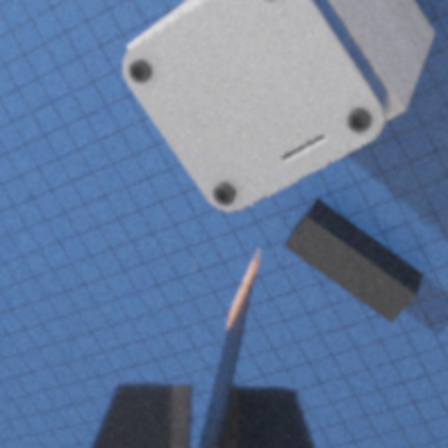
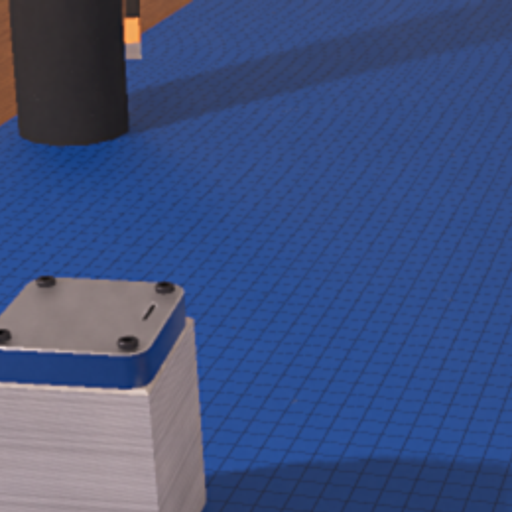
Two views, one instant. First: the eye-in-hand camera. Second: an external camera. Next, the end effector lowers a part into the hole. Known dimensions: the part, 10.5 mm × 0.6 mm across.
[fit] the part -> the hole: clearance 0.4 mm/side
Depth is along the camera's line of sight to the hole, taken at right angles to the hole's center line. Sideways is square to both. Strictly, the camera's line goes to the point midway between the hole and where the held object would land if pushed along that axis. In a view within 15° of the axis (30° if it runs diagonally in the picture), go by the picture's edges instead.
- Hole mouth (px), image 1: (302, 148)
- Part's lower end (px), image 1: (246, 277)
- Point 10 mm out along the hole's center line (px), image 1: (291, 166)
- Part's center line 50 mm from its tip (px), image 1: (209, 440)
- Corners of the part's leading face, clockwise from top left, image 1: (257, 248), (261, 249), (236, 305), (232, 304)
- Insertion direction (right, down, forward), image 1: [0.34, -0.26, 0.90]
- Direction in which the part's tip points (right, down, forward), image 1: [0.13, -0.11, 0.98]
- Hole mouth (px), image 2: (148, 311)
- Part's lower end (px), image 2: (133, 59)
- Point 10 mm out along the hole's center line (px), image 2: (146, 276)
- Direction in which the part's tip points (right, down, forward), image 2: [-0.02, 0.97, 0.24]
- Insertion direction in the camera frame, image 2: [-0.02, 0.87, 0.49]
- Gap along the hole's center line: 66.0 mm
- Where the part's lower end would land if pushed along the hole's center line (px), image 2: (153, 297)
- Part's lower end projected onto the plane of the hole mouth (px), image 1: (334, 123)
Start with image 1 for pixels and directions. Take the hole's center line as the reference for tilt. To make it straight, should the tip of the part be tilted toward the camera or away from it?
The tip should be tilted 14° toward the camera.
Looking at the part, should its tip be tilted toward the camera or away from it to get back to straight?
toward
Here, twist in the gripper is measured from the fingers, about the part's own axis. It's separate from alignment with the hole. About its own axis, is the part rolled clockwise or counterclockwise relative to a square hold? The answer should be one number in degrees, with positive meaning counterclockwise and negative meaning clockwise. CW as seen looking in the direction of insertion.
-20
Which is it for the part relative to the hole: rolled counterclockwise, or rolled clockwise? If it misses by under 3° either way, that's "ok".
Counterclockwise
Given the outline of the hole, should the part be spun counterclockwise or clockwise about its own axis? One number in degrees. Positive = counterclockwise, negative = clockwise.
-35
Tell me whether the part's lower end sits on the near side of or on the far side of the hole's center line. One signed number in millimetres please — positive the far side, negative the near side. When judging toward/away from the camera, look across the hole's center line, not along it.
-9.1
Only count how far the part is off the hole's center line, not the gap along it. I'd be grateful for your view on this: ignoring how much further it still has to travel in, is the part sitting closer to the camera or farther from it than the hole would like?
closer
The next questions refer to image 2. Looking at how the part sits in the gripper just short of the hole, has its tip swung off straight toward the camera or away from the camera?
Its tip has swung 15° toward the camera.
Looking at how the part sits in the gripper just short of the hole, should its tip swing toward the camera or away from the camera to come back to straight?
Its tip should swing 15° away from the camera.
